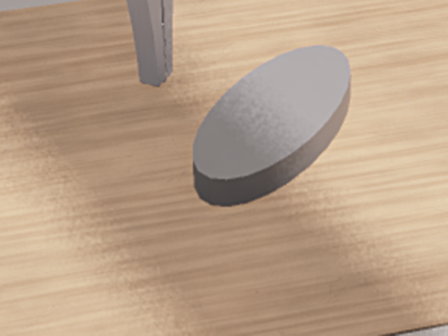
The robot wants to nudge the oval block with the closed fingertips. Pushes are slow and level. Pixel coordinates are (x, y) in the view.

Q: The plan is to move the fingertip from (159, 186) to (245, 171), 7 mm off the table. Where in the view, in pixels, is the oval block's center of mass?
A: (274, 121)

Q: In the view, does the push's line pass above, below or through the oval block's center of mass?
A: Below it

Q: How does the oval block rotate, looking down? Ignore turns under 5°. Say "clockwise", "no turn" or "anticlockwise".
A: anticlockwise
